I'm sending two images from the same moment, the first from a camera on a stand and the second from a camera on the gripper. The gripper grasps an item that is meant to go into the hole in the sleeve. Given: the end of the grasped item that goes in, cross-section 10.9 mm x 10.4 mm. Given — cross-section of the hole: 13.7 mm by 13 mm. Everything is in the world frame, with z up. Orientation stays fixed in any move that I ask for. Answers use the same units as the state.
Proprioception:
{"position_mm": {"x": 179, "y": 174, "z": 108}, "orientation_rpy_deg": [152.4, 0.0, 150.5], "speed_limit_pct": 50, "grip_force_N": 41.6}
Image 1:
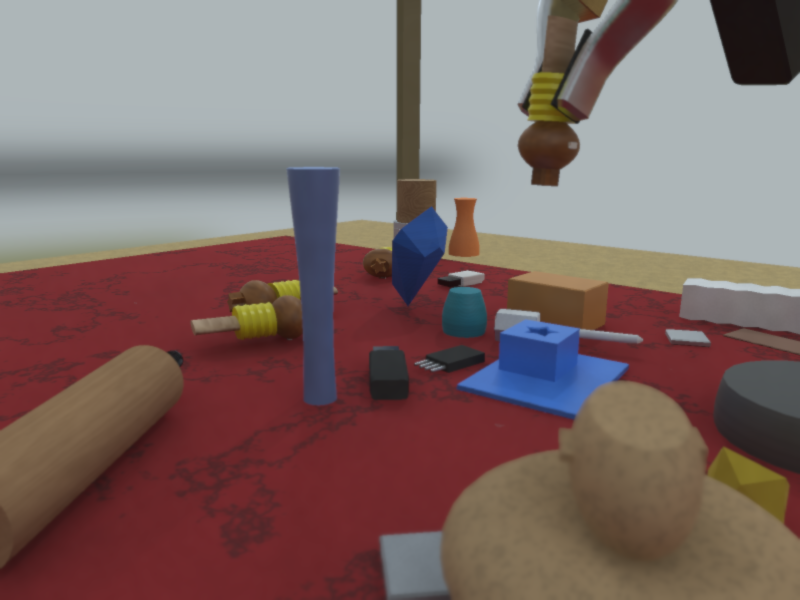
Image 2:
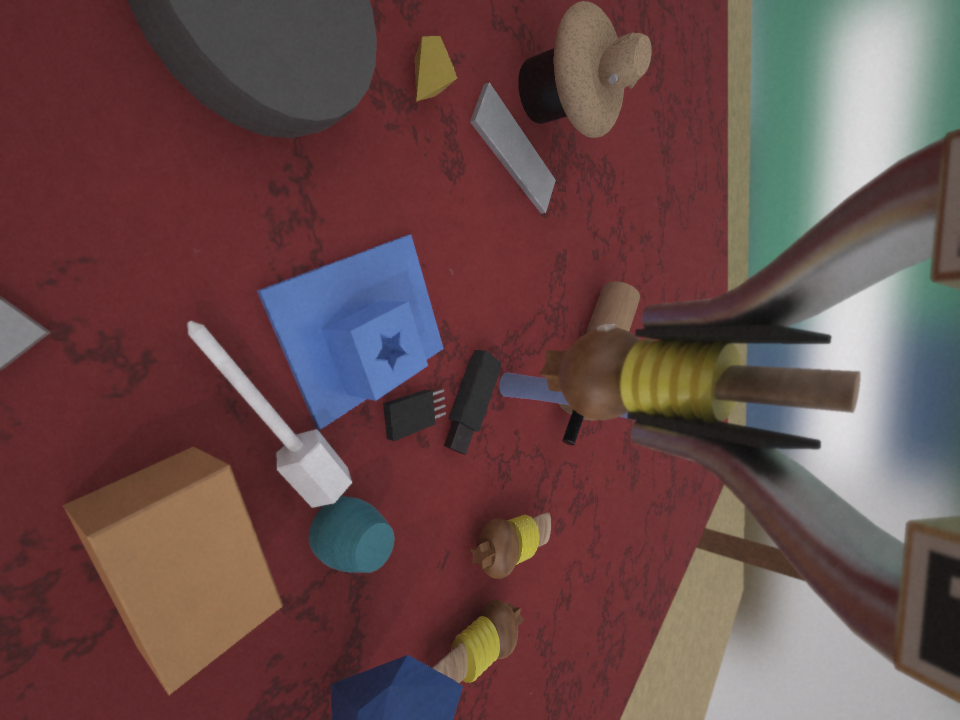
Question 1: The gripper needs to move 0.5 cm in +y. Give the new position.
{"x": 179, "y": 179, "z": 108}
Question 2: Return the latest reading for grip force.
41.6 N
